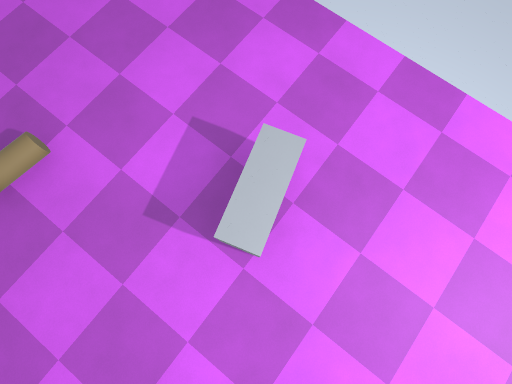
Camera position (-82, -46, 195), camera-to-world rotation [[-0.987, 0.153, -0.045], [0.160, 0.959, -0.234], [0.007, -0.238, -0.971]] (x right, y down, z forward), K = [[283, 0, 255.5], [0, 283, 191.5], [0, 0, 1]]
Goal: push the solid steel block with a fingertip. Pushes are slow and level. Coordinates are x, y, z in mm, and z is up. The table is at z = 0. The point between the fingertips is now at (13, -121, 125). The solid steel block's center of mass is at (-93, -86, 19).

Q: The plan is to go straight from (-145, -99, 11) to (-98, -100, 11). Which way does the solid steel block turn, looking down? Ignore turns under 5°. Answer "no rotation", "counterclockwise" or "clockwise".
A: counterclockwise
